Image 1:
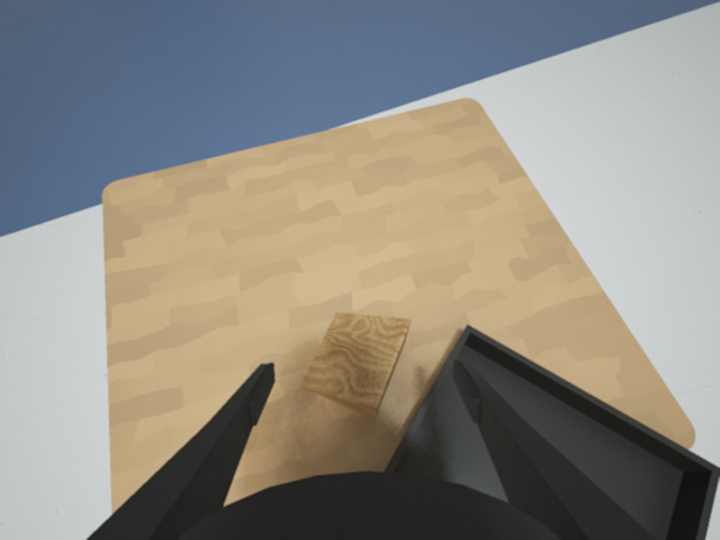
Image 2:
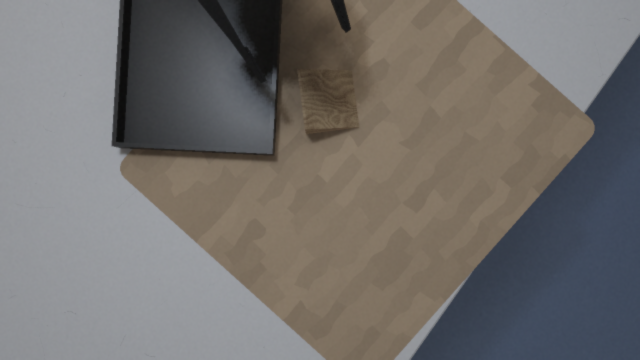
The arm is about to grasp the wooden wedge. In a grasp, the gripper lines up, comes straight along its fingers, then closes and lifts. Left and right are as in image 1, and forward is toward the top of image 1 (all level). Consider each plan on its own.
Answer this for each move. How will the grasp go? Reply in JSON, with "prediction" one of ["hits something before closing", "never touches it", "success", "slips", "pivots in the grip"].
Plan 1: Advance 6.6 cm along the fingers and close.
{"prediction": "never touches it"}
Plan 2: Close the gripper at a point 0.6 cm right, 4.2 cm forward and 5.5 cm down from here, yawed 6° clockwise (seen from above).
{"prediction": "never touches it"}
